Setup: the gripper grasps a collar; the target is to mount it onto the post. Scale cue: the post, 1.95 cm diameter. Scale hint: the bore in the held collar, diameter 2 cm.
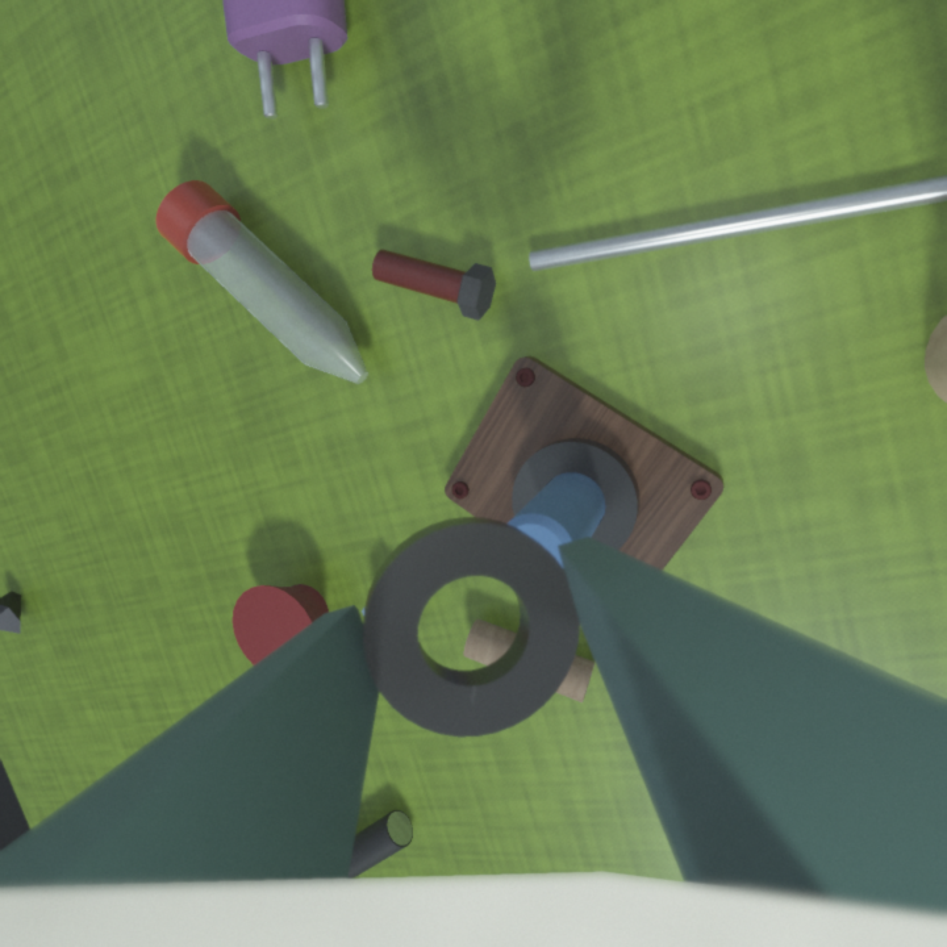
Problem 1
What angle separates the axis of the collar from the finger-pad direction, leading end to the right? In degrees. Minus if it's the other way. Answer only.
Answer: -10
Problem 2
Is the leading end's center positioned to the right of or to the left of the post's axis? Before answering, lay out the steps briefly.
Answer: Leading end at (468, 618), post at (533, 554)
Gap along the axis ≈ 38.4 mm
Pushed straight on, it lands at (524, 550)
Its miss has a component of 8.4 px to the left
Scale that way ≈ 4.02 px/mm
Offset = 8.4 / 4.02 = 2.1 mm
=> left
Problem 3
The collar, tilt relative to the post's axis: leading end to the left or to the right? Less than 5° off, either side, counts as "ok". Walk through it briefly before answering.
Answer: Leading end at (468, 618)
10 mm back along its center line: (477, 636)
If it were straight, that would be at (447, 643)
The difference has a component of 27.1 px to the right
At about 5.47 px/mm, that's 27.1 / 5.47 = 5.0 mm
Its rear end leans asin(5.0 / 10) = 30° that way, so its leading end points to the left
=> left
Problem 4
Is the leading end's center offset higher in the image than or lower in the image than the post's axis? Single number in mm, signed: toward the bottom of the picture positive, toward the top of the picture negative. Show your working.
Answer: Leading end at (468, 618), post at (533, 554)
Gap along the axis ≈ 38.4 mm
Pushed straight on, it lands at (524, 550)
Its miss has a component of 3.2 px toward the top of the picture
Scale that way ≈ 3.89 px/mm
Offset = 3.2 / 3.89 = 0.8 mm
=> -0.8
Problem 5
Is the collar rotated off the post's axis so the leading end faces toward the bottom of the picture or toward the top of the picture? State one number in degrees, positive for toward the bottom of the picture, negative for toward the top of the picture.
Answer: 9
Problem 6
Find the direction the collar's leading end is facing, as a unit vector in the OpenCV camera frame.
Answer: [-0.16, -0.09, 0.98]
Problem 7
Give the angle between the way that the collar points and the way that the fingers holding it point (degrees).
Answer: 10
